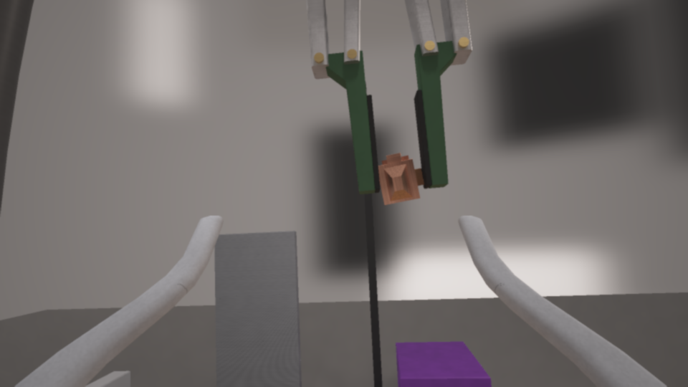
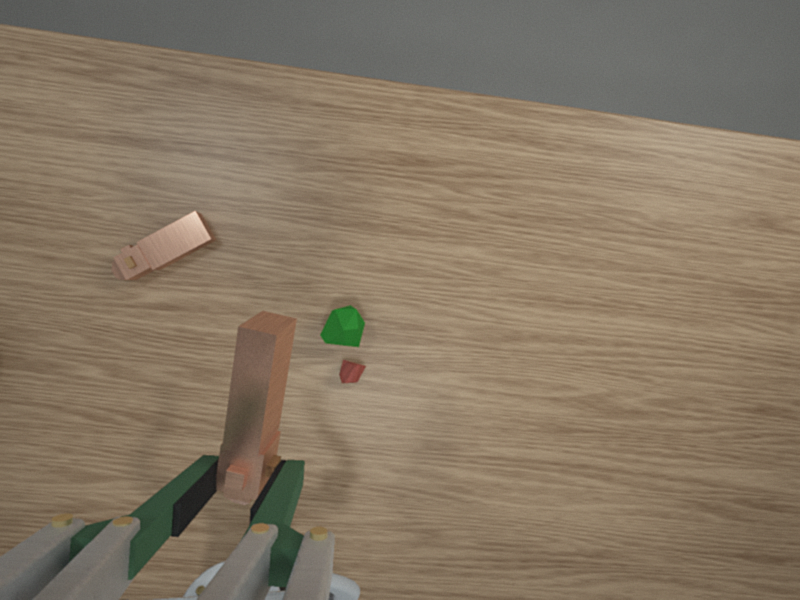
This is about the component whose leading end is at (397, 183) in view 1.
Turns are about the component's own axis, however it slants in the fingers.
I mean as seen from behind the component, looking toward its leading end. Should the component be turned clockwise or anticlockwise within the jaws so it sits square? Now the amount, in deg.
7° anticlockwise
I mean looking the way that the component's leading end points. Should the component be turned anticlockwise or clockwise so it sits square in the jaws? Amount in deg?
7° anticlockwise
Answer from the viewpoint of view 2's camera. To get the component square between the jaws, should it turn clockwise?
no
